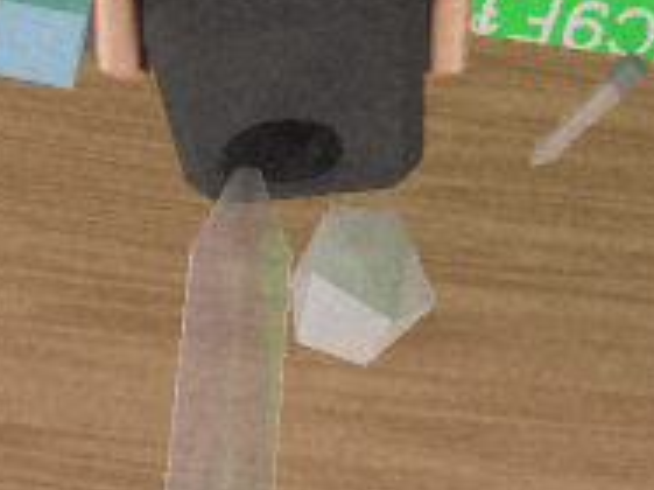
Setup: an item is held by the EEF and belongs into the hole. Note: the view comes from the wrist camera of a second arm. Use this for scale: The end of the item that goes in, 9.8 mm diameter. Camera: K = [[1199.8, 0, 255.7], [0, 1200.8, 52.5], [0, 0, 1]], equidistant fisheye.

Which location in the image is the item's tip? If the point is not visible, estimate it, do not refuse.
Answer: (248, 171)

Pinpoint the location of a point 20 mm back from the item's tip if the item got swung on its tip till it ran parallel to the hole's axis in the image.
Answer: (258, 356)

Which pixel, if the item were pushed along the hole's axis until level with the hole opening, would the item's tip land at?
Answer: (248, 166)

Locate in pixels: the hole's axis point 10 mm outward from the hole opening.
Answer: (291, 246)

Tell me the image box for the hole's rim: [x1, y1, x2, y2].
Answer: [224, 124, 345, 189]

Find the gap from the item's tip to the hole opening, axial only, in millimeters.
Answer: 0.6

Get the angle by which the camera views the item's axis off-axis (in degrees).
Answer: 67

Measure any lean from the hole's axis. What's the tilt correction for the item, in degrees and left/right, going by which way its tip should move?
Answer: 8° left

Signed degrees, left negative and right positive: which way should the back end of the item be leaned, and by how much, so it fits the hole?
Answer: +8°

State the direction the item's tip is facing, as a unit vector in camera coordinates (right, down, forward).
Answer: [0.08, -0.87, 0.49]

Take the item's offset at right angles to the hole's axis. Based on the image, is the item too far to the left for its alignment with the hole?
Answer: Yes

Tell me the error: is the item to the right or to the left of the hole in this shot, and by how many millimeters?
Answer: To the left, 3.7 millimeters

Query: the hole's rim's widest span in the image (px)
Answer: 121

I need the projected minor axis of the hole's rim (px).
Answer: 64

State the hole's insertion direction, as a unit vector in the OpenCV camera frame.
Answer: [-0.05, -0.79, 0.61]

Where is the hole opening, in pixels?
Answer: (285, 158)

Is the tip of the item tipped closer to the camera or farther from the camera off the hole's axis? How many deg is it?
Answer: 8° closer
